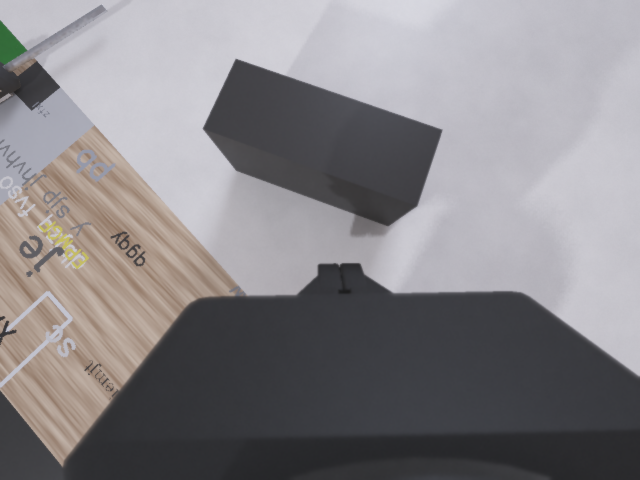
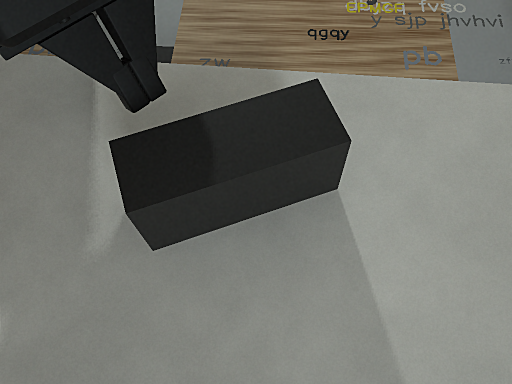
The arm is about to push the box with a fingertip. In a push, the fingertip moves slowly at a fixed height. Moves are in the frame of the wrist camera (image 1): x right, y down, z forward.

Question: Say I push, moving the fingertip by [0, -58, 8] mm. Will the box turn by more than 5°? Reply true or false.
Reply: true
